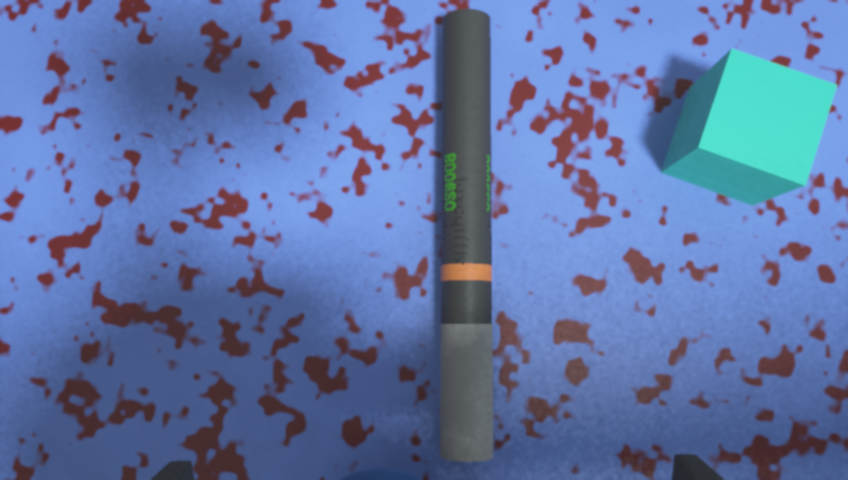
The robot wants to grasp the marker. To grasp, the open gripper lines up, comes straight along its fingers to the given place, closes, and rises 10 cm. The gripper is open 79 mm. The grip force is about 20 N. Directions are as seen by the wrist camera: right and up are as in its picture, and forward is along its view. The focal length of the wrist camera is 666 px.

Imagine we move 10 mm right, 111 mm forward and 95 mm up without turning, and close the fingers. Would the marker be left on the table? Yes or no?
No

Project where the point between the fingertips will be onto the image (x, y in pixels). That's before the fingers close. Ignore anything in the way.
(458, 70)

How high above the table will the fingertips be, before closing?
6 mm
